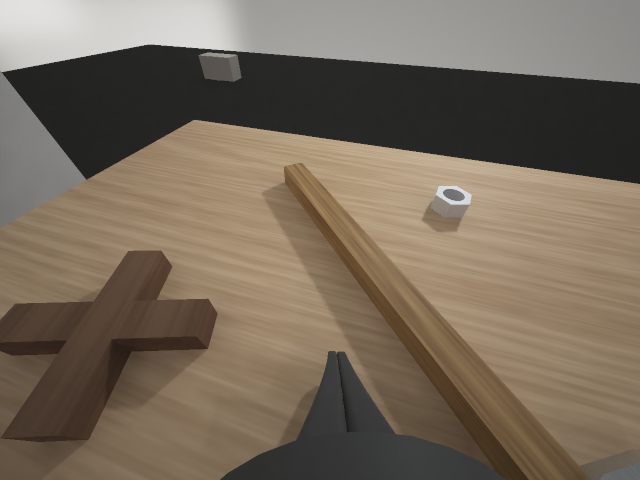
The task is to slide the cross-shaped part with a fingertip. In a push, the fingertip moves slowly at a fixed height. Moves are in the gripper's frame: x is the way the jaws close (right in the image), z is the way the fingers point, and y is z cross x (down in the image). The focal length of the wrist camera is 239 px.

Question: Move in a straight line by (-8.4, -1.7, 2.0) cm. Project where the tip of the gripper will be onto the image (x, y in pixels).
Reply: (181, 300)

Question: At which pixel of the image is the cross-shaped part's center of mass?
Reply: (112, 326)

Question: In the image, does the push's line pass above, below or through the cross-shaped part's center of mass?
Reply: Above it

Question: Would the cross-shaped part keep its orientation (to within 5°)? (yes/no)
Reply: no

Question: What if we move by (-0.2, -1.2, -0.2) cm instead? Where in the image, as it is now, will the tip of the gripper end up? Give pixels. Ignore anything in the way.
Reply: (333, 335)
